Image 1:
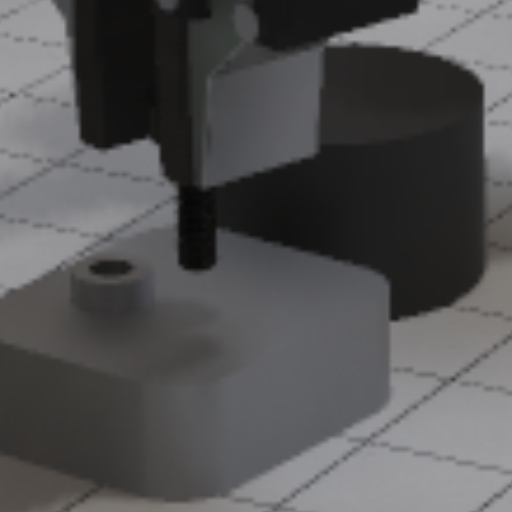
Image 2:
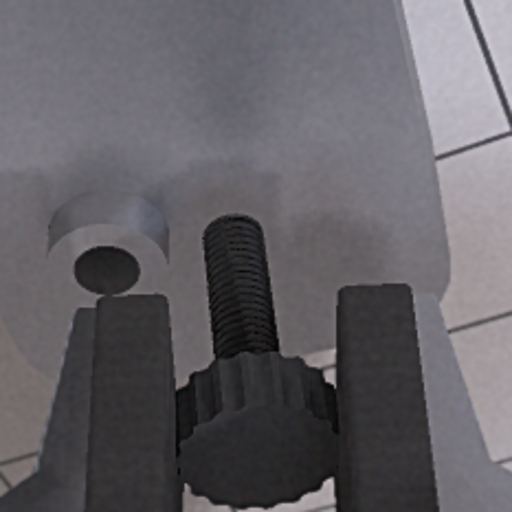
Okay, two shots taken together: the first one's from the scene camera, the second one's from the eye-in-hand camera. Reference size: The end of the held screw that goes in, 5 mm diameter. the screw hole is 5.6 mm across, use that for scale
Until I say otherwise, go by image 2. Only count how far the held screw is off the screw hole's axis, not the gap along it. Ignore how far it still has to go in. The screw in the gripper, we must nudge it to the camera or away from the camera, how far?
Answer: Away from the camera, 6.2 mm.

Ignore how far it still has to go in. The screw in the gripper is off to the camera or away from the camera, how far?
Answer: To the camera, 6.2 mm.

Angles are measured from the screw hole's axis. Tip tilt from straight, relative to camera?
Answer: 2° toward the camera.

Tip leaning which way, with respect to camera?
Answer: Toward the camera.

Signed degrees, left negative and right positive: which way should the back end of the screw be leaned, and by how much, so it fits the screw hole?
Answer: -4°
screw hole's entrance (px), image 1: (111, 268)
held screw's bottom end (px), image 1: (197, 263)
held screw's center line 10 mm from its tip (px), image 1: (195, 191)
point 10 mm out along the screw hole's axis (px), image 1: (108, 194)
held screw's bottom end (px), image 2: (232, 235)
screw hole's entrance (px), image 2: (106, 270)
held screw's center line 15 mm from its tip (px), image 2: (249, 375)
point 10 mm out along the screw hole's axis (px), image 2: (102, 356)
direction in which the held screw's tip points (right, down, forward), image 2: [-0.02, -0.78, 0.63]
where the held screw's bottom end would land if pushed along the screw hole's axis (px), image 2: (232, 215)
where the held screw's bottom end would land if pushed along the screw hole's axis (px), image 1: (198, 280)

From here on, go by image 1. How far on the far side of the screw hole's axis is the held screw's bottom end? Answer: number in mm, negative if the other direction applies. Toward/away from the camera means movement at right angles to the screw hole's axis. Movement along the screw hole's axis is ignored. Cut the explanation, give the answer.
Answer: -5.3

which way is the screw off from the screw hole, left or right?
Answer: right
